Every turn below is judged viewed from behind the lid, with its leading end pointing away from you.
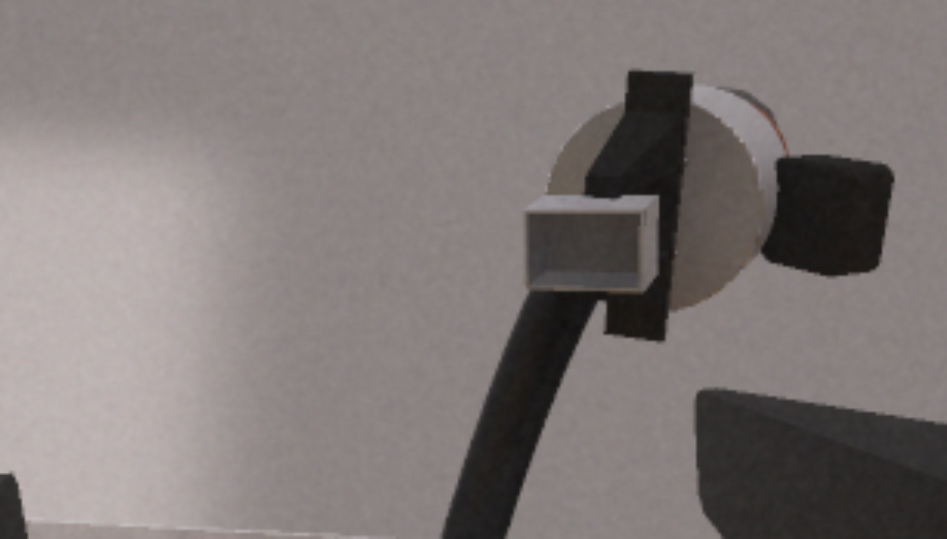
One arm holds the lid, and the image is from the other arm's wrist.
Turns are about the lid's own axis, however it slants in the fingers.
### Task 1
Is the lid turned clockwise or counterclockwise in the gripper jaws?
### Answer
clockwise
